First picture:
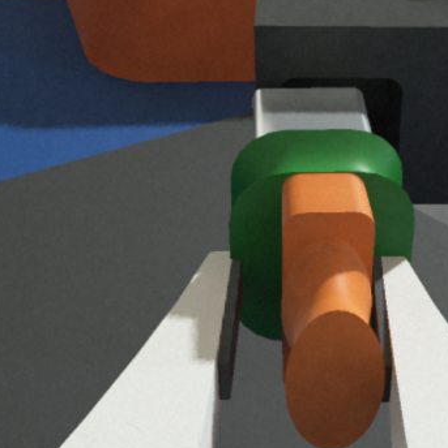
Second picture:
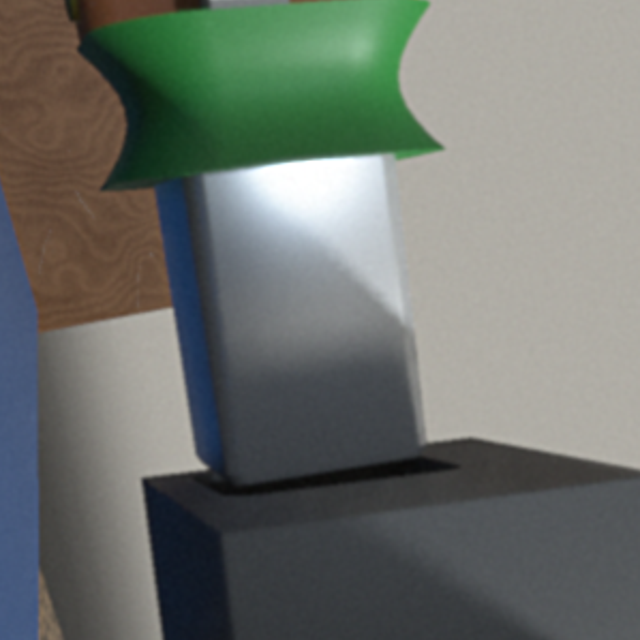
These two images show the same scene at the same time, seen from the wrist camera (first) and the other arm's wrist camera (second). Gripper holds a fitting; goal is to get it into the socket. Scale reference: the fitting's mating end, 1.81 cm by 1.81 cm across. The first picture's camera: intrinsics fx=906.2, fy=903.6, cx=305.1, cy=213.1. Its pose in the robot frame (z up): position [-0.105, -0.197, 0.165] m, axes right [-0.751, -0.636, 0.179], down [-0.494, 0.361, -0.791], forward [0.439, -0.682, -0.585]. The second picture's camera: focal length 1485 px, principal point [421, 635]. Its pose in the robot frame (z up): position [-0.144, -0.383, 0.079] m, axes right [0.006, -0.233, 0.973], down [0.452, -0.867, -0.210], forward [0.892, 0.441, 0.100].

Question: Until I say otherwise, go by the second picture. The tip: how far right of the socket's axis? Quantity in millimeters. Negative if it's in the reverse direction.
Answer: -1.1

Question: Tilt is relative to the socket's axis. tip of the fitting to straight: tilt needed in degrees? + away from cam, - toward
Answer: -3°

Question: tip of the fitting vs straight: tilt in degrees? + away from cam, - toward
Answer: +3°

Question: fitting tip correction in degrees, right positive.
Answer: -2

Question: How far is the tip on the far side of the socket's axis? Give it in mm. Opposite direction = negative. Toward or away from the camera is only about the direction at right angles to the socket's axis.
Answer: +5.5
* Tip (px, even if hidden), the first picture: [307, 134]
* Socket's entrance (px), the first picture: [339, 133]
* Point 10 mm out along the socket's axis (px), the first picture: [342, 161]
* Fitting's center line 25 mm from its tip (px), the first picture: [315, 214]
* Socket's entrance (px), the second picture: [321, 472]
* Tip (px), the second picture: [308, 458]
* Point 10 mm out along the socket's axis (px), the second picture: [309, 356]
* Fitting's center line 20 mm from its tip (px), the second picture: [278, 232]
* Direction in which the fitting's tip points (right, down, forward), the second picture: [0.11, 0.96, 0.27]
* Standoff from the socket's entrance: 0.8 mm
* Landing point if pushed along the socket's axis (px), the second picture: [309, 466]
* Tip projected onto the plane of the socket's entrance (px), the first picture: [306, 132]
